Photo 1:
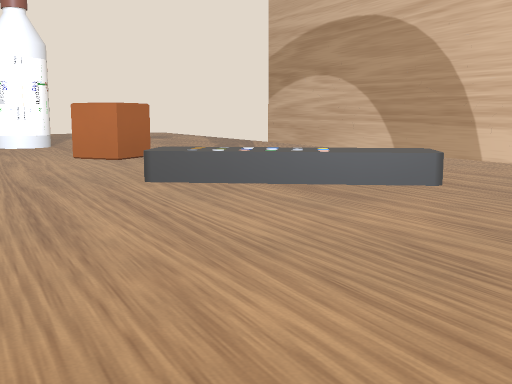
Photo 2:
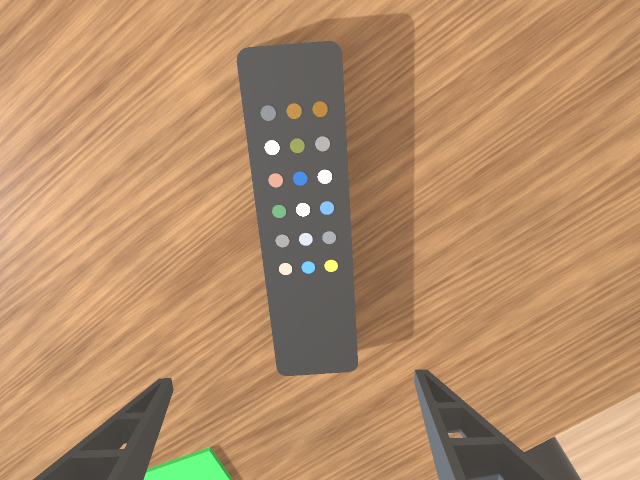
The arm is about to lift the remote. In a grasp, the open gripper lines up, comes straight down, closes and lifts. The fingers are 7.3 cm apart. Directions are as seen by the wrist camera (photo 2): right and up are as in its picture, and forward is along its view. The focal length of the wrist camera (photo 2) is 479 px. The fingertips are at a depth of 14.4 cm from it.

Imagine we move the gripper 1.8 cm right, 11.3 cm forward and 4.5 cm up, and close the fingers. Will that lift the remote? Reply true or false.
false
